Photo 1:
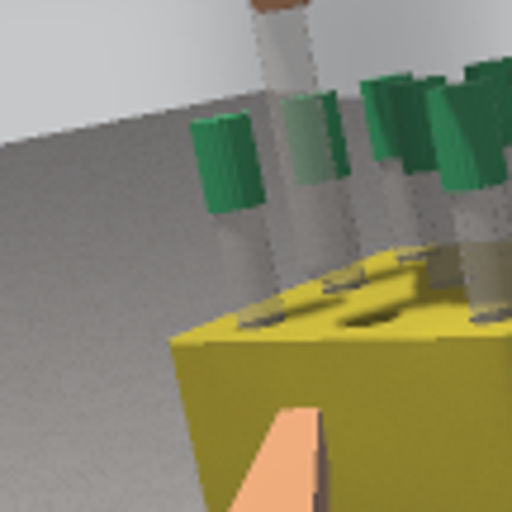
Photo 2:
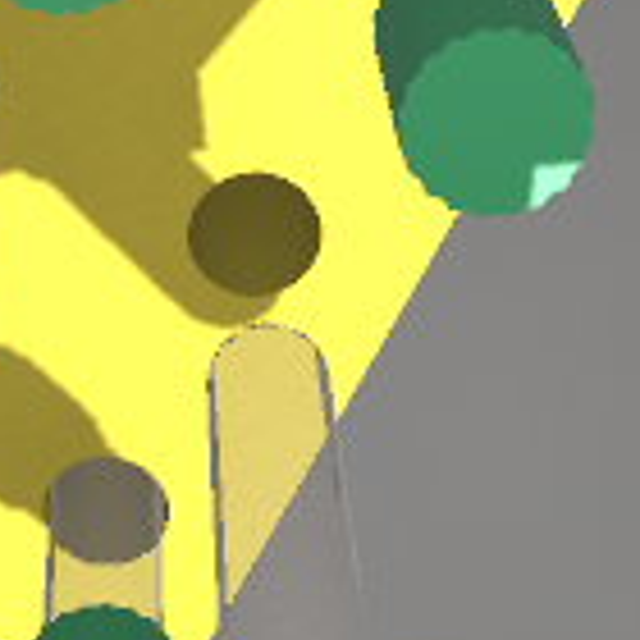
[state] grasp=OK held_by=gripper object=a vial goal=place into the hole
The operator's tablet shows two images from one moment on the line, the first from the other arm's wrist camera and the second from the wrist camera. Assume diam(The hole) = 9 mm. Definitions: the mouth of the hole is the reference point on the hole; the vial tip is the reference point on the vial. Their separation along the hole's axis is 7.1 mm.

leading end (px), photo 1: (330, 282)
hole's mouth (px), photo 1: (373, 319)
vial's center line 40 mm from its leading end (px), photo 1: (280, 29)
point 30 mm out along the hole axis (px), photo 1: (337, 134)
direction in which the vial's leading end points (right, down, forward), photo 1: [0.17, 0.96, 0.23]
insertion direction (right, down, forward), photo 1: [0.17, 0.96, 0.23]
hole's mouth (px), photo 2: (255, 235)
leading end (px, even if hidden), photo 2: (266, 357)
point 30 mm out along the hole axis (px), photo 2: (276, 452)
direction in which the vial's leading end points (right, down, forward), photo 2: [-0.06, -0.54, 0.84]
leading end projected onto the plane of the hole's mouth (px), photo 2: (261, 310)
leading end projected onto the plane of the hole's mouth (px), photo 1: (339, 325)

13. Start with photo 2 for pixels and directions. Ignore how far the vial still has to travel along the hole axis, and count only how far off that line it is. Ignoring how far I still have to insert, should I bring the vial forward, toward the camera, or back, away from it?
I should bring it forward.

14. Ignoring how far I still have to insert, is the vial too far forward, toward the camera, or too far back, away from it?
It's too far back.
